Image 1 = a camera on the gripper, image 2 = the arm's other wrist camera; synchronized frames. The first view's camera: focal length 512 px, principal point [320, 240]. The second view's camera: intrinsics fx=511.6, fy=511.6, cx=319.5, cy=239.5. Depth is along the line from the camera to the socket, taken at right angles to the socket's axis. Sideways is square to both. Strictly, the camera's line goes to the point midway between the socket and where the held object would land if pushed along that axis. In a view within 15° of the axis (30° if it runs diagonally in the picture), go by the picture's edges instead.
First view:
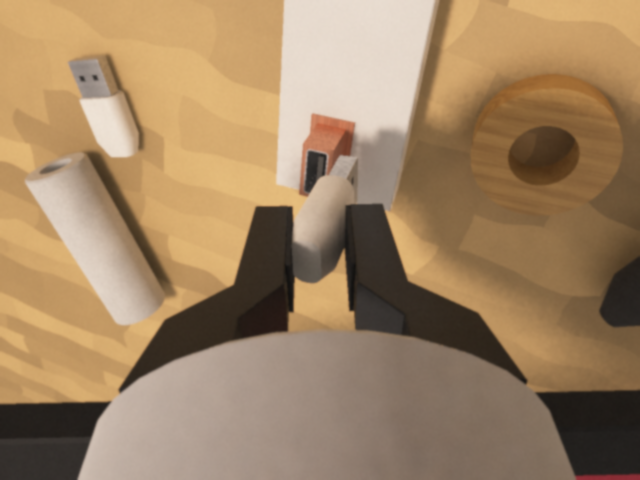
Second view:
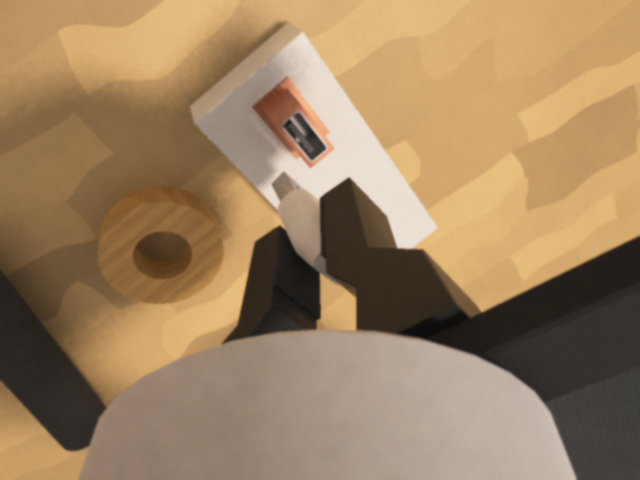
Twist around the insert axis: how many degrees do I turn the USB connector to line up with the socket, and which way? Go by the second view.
8°, clockwise
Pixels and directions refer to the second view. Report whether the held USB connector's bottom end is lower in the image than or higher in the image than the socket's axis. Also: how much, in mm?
10.6 mm lower
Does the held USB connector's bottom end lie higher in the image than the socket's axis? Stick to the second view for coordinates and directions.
no
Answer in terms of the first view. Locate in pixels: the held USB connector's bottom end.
[348, 178]
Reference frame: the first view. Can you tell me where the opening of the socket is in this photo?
[315, 173]
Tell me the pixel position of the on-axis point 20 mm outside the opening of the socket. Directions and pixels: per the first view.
[290, 214]
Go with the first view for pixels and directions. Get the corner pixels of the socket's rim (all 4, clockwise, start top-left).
[307, 149], [327, 154], [322, 195], [304, 191]
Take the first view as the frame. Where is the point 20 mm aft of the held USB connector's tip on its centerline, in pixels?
[325, 223]
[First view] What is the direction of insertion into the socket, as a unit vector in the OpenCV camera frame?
[0.29, -0.58, 0.77]
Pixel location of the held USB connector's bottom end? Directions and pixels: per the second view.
[293, 191]
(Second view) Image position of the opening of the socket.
[305, 137]
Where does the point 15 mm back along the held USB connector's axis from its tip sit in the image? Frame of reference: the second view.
[310, 220]
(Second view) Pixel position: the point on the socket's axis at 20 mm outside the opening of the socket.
[329, 169]
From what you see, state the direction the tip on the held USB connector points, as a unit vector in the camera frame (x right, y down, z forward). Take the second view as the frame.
[-0.29, -0.51, 0.81]
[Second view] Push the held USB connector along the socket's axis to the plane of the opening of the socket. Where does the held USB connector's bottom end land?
[286, 178]
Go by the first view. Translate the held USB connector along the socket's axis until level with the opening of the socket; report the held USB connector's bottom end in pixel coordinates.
[356, 163]
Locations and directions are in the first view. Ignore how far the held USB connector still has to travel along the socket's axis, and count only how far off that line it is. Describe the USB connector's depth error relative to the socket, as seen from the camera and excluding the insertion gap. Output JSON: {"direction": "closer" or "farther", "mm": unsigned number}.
{"direction": "closer", "mm": 8.7}
